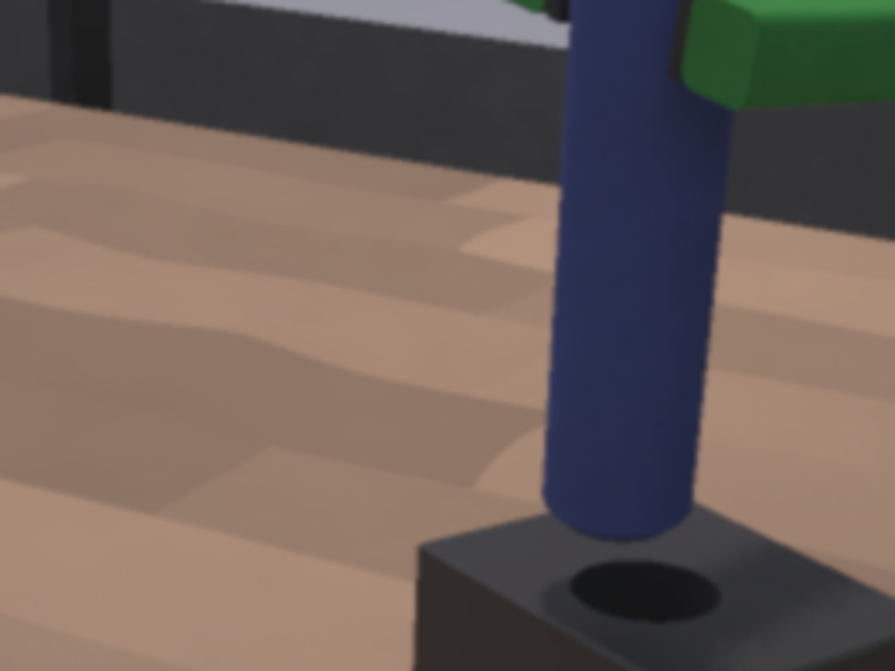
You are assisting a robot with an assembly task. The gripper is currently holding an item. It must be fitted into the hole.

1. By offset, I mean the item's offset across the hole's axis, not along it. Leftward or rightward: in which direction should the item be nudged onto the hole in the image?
Rightward

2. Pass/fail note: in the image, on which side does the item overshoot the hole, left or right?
Left

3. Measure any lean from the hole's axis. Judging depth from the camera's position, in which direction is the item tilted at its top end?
Toward the camera's position

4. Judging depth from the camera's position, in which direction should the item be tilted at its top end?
Away from the camera's position

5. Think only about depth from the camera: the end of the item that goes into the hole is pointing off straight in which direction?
Away from the camera
